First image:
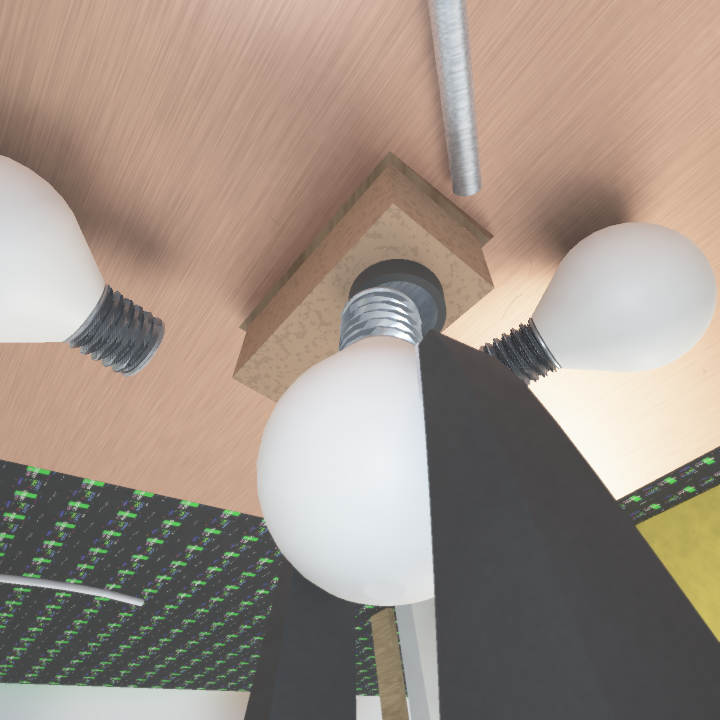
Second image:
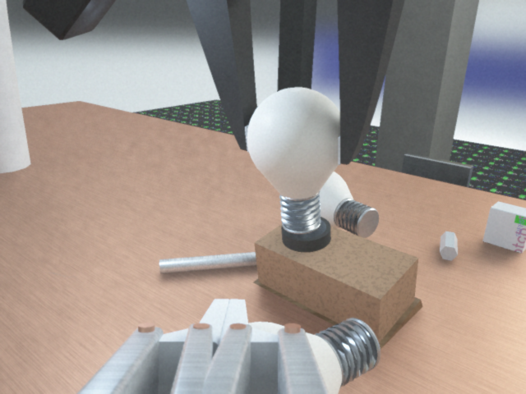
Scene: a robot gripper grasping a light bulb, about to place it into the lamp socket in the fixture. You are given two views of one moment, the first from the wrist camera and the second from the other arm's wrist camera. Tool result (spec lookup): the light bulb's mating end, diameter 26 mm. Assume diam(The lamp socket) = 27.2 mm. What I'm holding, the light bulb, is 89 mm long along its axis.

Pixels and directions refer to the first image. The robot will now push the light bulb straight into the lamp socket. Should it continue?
No. Shift the light bulb 5.4 mm right and 3.4 mm away from the camera. Then push it straight in.
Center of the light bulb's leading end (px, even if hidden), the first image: (380, 318)
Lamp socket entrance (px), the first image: (396, 316)
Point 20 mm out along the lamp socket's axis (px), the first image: (399, 354)
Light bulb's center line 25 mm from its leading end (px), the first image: (381, 370)
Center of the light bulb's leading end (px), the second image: (301, 224)
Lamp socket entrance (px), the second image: (305, 226)
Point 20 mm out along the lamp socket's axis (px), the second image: (304, 200)
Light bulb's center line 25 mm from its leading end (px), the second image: (299, 190)
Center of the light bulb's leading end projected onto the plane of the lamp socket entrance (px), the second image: (301, 231)
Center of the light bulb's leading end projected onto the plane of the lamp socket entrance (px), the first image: (380, 308)
